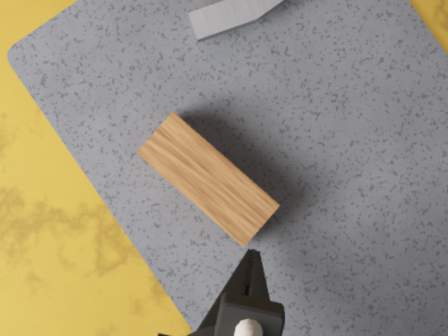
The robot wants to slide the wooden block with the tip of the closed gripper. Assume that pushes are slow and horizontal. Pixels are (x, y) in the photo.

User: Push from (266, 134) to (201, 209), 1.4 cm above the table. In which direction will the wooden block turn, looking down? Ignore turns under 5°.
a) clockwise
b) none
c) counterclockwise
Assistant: a
